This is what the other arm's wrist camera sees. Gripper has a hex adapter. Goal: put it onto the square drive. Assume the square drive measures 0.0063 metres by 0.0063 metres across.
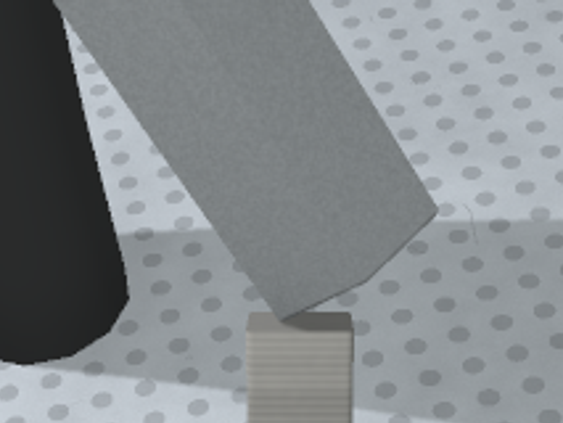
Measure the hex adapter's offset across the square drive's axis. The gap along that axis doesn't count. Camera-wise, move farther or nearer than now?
Nearer
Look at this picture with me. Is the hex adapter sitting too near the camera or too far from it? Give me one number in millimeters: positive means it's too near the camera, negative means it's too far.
-2.8 mm
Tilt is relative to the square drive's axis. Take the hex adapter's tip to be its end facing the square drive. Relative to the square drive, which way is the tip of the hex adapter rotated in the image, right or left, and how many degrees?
Right, 34 degrees
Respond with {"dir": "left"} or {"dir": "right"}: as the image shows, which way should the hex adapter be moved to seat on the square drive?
{"dir": "left"}
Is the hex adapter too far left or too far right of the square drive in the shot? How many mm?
Right, 3.2 mm
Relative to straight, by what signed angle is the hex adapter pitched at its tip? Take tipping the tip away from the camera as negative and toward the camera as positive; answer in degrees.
-10°
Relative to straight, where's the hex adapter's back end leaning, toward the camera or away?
It's leaning toward the camera.
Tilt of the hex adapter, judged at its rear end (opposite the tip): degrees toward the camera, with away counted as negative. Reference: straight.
10°
